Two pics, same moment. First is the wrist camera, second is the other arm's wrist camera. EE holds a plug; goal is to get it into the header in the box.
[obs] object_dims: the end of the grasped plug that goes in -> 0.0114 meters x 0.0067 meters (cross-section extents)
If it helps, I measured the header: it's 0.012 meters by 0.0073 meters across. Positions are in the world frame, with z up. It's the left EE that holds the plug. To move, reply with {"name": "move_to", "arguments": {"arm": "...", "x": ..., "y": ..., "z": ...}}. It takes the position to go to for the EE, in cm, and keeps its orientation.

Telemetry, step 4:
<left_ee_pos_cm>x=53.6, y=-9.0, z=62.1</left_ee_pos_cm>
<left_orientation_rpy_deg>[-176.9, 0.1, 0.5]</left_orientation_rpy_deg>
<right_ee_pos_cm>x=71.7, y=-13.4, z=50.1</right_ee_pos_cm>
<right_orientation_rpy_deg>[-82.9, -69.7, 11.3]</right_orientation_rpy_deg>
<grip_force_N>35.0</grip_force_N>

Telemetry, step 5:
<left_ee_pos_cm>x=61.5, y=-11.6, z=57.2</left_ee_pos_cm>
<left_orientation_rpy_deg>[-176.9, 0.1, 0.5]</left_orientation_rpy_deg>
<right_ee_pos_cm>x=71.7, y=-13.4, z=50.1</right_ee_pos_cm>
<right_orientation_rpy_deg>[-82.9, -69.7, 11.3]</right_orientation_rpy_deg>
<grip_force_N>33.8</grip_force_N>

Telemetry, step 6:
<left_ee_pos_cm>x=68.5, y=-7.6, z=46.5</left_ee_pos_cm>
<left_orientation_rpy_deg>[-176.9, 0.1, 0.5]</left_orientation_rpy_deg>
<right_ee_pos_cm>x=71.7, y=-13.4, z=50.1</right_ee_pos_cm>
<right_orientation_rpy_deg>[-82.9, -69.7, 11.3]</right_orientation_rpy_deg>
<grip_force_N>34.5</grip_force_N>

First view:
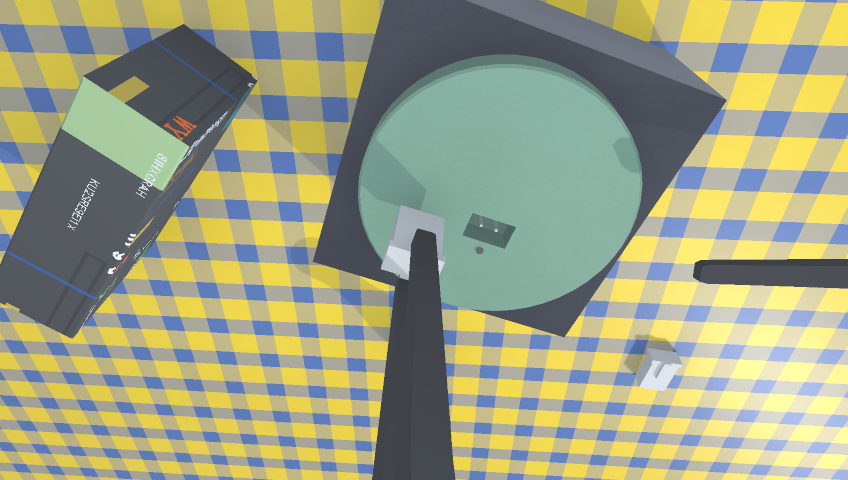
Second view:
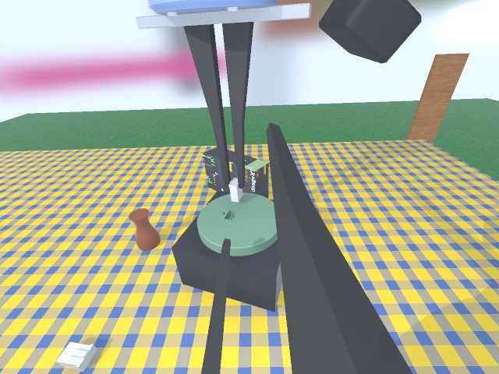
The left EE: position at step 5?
x=61.5, y=-11.6, z=57.2

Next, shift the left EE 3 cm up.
{"name": "move_to", "arguments": {"arm": "left", "x": 68.5, "y": -7.6, "z": 49.5}}
